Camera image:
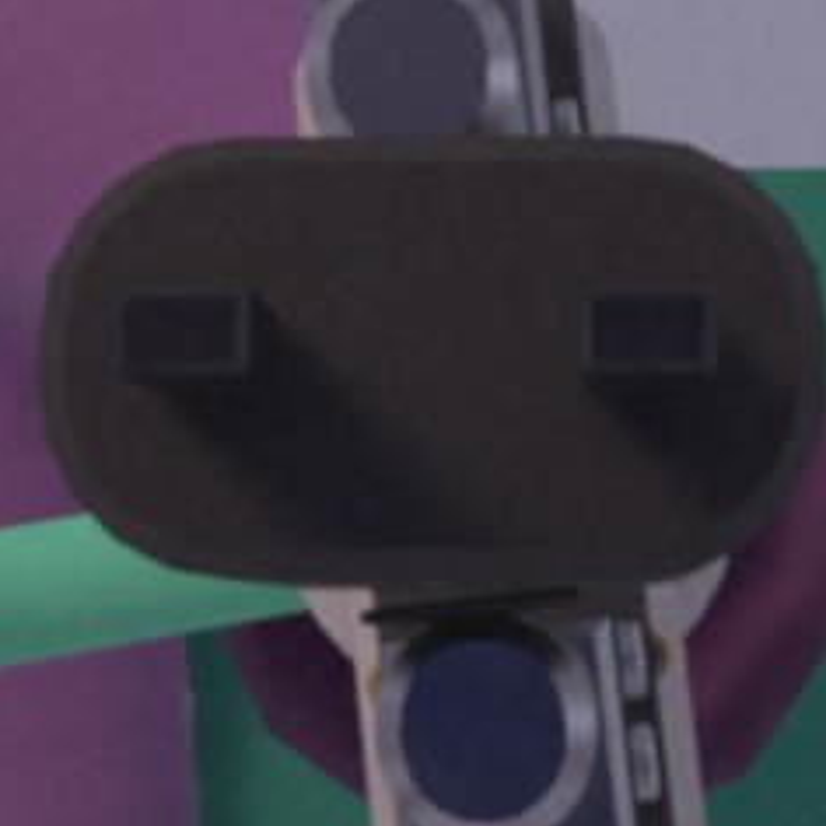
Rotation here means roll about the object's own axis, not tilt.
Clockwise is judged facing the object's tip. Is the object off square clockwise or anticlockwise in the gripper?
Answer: clockwise
